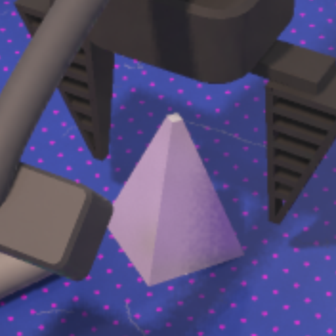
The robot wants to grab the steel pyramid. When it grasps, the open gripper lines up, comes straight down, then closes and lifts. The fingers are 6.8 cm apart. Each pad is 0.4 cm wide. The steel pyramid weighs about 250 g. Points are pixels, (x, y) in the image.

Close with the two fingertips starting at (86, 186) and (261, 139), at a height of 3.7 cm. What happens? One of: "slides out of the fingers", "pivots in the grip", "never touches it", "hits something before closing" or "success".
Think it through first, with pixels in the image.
Way in: clear.
The fingers overlap it by 2.1 cm from their tips.
Width at the pads: 1.6 cm
Once gripped, the pads press on it about 15° from head-on.
Weight: about 250 g
Center of mass: (173, 205), 0.0 cm horizontally from the middle of where it's gripped
The pads can hold that.
Answer: success
